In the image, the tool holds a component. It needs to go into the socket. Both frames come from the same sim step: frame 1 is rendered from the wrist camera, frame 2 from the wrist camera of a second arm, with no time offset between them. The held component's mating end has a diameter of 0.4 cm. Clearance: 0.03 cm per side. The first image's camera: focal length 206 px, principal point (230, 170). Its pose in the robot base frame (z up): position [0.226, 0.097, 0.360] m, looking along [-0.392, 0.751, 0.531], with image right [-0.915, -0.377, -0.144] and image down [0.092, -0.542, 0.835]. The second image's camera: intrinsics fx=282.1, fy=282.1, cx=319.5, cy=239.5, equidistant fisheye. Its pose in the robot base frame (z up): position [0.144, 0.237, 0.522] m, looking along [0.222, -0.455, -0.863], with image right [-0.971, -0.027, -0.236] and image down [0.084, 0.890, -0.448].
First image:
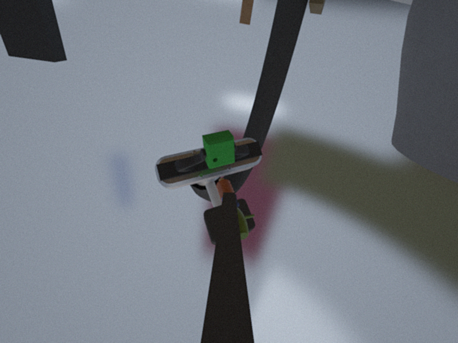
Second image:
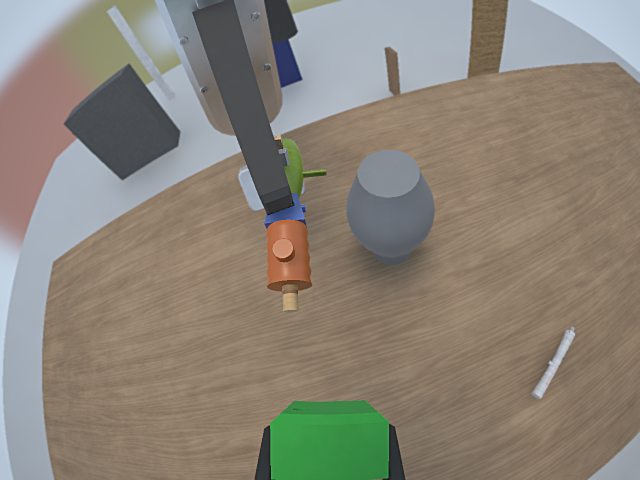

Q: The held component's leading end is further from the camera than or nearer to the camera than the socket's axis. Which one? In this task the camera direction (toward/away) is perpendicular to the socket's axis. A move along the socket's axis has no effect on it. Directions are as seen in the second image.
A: nearer
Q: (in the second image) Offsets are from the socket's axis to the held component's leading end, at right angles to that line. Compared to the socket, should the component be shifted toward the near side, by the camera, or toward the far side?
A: Toward the far side, 2.0 mm.
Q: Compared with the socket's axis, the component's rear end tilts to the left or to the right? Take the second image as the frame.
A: left
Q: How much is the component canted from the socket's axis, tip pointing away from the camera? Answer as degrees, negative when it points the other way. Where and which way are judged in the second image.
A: +1.5
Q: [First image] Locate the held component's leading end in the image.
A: (221, 179)
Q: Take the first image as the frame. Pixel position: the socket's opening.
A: (215, 160)
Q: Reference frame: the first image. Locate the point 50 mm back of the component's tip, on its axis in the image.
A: (240, 230)
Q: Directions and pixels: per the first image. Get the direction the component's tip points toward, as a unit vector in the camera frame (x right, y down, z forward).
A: [-0.28, -0.62, 0.74]
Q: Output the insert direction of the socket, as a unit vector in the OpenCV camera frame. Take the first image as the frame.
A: [-0.35, -0.57, 0.74]
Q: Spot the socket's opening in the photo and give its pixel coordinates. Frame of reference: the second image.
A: (302, 409)
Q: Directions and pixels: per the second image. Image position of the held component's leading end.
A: (291, 311)
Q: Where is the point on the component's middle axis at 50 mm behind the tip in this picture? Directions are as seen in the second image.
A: (285, 154)
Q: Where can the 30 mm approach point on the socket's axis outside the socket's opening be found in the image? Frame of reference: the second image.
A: (303, 294)
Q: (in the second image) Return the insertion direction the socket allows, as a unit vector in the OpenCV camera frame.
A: [0.01, 0.90, -0.43]
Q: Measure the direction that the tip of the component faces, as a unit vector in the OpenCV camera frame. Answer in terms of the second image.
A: [0.08, 0.91, -0.40]
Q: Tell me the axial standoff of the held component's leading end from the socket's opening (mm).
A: 24.9 mm
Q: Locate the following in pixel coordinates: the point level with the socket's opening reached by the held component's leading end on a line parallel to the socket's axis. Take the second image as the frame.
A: (289, 410)
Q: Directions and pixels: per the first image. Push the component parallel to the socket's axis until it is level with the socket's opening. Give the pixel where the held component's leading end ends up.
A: (212, 162)
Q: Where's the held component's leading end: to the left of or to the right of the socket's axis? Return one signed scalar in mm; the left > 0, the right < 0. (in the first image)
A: +3.3
